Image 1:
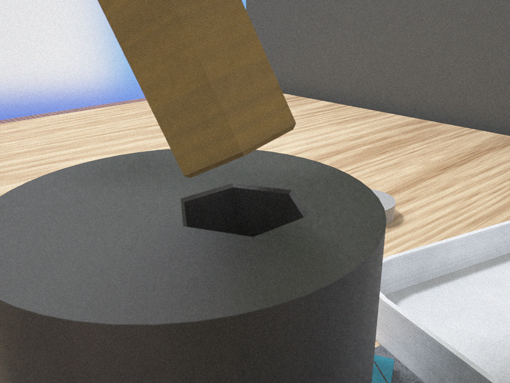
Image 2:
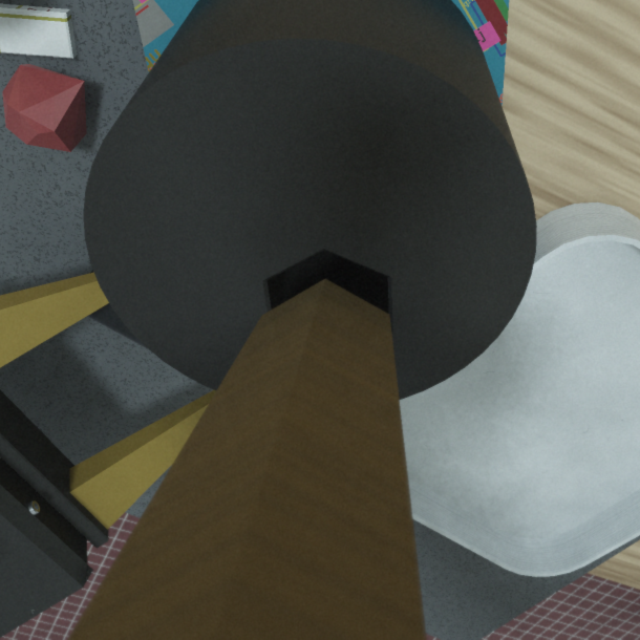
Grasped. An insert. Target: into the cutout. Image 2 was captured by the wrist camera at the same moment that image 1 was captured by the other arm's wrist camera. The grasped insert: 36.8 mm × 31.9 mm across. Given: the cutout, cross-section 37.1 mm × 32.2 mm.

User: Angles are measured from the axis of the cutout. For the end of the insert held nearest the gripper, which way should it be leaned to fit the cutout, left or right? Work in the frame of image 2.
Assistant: right
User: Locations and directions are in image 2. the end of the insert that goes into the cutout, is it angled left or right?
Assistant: right
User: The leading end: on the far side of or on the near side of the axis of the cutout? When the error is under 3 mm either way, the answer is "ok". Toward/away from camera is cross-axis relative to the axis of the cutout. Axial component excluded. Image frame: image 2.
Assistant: ok
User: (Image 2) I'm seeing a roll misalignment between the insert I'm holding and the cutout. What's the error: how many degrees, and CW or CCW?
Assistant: 2° CW
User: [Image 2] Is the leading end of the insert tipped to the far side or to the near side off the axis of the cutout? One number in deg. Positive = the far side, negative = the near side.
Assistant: +26
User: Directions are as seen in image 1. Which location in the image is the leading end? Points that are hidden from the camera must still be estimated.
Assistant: (240, 151)
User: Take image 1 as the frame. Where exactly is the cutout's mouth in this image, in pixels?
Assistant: (241, 206)
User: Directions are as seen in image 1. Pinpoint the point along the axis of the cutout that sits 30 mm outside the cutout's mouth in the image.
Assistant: (239, 102)
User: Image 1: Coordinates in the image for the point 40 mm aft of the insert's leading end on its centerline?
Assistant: (175, 13)
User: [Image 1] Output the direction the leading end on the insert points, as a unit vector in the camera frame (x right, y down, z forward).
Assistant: [0.42, 0.89, 0.16]
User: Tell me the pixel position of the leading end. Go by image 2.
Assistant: (326, 349)
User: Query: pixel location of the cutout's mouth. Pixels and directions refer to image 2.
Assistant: (329, 307)
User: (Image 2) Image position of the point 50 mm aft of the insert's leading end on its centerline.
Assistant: (310, 426)
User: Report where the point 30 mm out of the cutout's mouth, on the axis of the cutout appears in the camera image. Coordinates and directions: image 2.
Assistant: (322, 388)
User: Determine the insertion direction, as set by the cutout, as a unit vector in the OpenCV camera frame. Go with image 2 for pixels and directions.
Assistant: [0.00, -0.56, 0.83]
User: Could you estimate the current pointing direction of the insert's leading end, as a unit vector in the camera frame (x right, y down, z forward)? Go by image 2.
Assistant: [-0.01, -0.14, 0.99]
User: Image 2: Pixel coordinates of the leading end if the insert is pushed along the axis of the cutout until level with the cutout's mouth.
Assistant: (329, 307)
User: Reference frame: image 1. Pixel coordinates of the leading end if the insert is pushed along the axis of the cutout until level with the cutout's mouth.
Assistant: (241, 206)
